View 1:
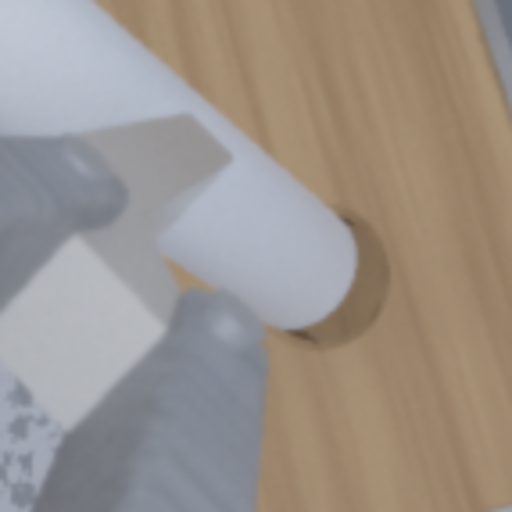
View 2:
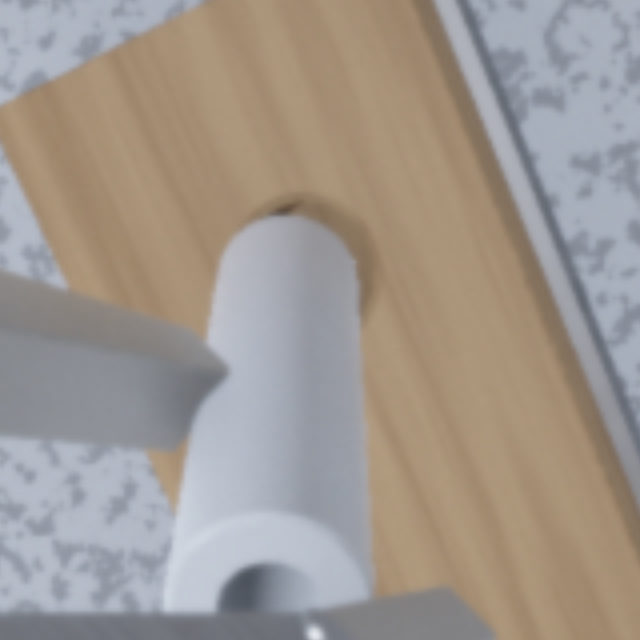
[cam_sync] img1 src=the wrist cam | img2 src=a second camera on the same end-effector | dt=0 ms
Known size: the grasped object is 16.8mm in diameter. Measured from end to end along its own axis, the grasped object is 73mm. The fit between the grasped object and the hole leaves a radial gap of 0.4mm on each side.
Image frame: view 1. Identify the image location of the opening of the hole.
[317, 275]
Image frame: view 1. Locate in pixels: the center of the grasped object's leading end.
[297, 267]
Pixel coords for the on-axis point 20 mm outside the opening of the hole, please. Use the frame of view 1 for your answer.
[273, 260]
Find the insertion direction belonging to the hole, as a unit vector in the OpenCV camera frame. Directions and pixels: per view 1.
[0.36, 0.22, 0.91]
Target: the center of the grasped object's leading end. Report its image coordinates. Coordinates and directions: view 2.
[287, 282]
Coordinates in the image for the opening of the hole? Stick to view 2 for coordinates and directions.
[305, 273]
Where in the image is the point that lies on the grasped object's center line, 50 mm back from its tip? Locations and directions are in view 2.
[277, 472]
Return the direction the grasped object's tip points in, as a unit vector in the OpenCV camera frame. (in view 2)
[-0.07, -0.51, 0.86]
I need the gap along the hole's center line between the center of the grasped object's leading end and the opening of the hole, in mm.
8.7 mm
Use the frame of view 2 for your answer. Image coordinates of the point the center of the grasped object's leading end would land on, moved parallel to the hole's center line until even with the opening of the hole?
[306, 275]
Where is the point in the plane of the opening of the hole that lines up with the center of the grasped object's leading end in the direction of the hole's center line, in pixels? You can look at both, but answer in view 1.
[315, 273]
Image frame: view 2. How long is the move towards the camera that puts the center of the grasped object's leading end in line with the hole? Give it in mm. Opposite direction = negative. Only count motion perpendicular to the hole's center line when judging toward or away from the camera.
-0.1
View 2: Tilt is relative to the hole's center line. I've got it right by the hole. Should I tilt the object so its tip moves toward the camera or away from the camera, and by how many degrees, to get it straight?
Tip toward the camera, 8.5°
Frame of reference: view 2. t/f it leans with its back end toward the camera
true
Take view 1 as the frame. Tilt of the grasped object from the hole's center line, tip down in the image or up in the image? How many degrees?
Down, 10.6 deg
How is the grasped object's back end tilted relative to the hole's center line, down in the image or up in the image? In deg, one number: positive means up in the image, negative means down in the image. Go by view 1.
10.6
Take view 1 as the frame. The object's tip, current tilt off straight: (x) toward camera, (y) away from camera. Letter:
x
